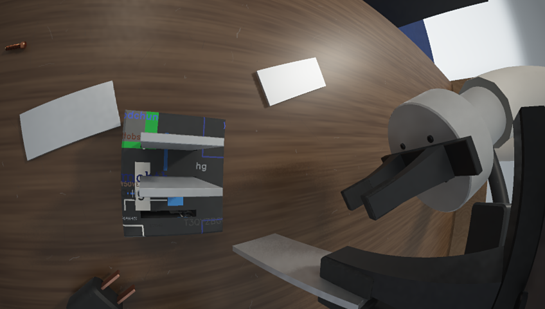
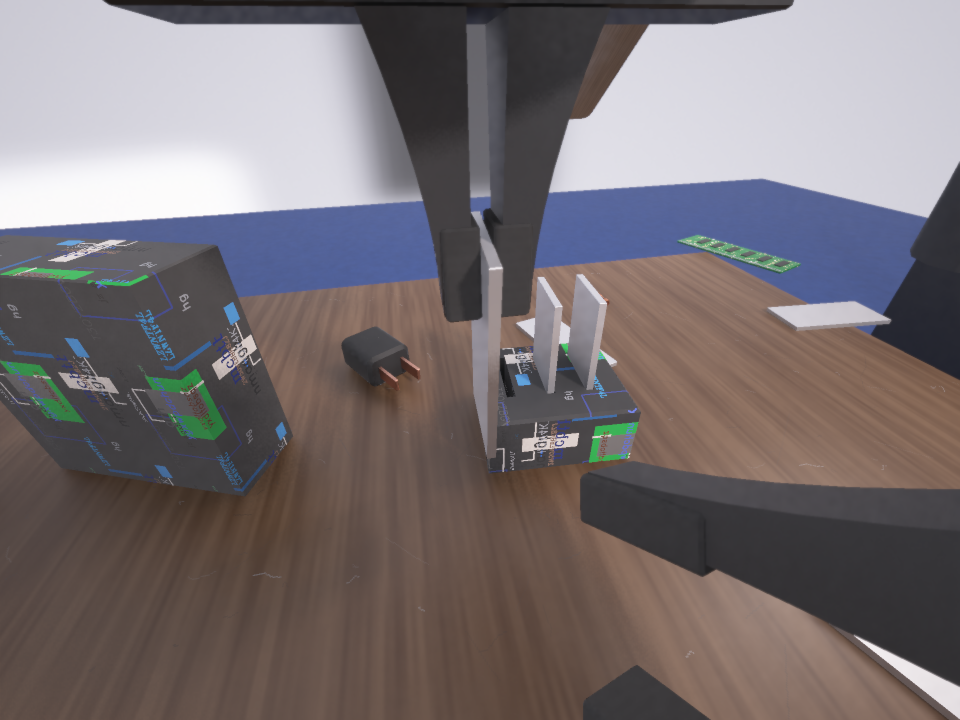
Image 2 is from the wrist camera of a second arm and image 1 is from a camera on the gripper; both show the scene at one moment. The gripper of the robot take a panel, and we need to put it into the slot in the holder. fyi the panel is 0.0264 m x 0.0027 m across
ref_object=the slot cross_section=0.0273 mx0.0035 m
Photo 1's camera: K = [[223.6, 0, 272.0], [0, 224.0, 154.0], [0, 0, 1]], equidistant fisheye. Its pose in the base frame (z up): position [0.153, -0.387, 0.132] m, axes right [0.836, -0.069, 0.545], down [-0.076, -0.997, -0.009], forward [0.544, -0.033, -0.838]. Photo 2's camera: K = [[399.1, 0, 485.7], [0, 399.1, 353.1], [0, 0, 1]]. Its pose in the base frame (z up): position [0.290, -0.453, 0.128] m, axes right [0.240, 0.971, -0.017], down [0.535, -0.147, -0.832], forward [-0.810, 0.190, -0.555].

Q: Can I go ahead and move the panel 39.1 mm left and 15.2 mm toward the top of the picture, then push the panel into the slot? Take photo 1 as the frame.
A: No. Swing the panel's rear end 9 degrees left, pivoting on its tip. Turn it 3 degrees clockwise, as seen from its rear end. Then make that move, and slide it straight in.
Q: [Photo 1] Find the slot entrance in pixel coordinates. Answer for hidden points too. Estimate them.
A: (168, 214)
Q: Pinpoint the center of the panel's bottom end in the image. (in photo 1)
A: (255, 241)
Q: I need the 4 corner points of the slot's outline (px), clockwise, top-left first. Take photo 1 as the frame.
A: (140, 210), (196, 209), (196, 216), (140, 218)
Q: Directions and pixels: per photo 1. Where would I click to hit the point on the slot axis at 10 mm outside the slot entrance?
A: (171, 219)
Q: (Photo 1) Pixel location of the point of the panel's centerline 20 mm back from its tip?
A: (283, 254)
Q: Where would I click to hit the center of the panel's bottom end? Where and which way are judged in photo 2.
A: (483, 423)
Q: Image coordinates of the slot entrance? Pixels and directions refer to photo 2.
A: (505, 376)
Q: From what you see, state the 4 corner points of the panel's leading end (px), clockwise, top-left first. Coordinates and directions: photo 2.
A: (473, 393), (481, 392), (496, 457), (487, 459)
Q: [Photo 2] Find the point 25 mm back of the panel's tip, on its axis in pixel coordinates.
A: (483, 366)
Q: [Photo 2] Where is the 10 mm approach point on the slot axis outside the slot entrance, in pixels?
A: (505, 356)
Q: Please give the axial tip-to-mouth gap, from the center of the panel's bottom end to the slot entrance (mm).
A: 12.4
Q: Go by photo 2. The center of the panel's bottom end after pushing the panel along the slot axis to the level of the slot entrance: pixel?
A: (484, 450)
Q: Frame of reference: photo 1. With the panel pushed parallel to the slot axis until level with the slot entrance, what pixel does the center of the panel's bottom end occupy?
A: (243, 234)
